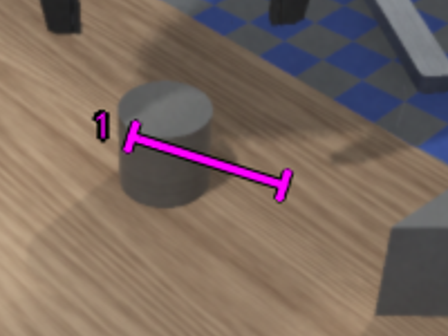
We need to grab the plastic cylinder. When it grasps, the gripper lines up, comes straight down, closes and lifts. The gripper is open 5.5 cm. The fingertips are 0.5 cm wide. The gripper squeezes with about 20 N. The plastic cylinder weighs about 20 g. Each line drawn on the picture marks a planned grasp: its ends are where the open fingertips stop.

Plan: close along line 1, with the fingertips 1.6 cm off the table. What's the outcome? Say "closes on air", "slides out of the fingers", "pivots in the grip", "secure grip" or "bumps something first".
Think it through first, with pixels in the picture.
Open fingertips: [131, 136] and [283, 185]
Way in: a finger hits the plastic cylinder at [126, 106].
Answer: bumps something first
